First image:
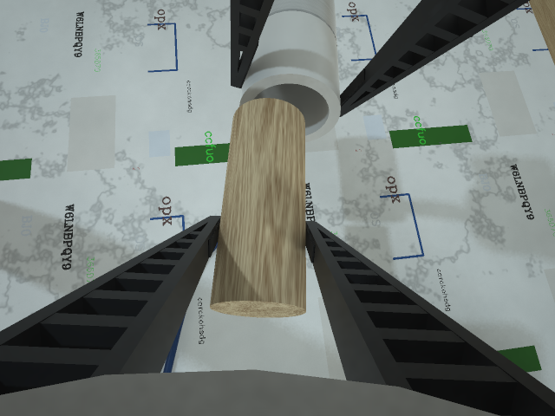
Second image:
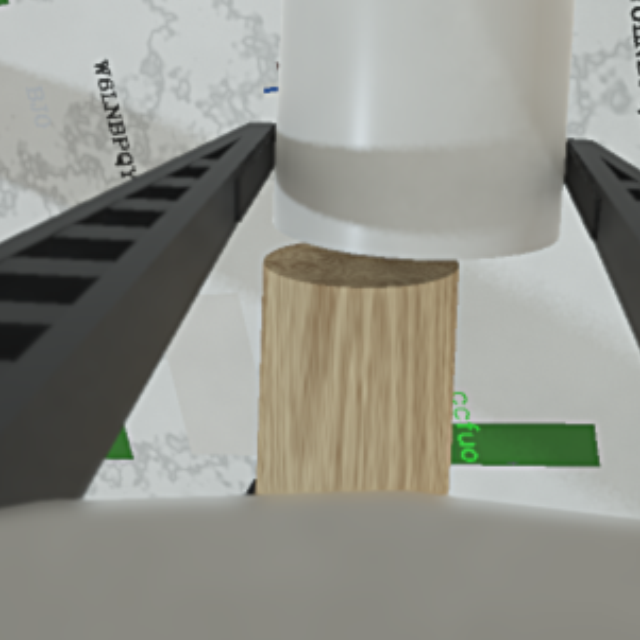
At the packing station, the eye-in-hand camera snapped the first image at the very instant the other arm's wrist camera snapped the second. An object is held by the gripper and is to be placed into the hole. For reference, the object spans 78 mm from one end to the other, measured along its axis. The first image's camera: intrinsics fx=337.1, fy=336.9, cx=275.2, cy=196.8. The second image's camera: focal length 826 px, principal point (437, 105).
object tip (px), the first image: (268, 124)
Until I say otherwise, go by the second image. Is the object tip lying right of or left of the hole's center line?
left
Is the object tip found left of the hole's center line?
yes
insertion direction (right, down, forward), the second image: [0.05, -1.00, -0.06]
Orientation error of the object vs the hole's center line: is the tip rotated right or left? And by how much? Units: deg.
left, 1°
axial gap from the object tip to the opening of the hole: 7.0 mm
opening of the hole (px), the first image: (289, 113)
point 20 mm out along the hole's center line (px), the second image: (410, 346)
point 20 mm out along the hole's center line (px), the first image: (288, 150)
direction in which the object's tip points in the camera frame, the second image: [0.04, -1.00, -0.06]
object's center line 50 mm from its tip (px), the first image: (262, 231)
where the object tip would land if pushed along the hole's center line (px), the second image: (364, 218)
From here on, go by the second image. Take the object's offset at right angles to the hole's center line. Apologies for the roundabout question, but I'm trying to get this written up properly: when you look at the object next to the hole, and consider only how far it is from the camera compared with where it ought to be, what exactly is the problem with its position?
It's too far from the camera
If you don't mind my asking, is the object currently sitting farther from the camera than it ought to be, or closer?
farther
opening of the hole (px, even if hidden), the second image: (416, 223)
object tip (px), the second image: (362, 260)
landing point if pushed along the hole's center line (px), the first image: (269, 111)
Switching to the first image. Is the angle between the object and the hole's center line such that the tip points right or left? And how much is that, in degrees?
left, 1°
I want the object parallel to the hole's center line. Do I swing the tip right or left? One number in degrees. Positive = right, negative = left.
1
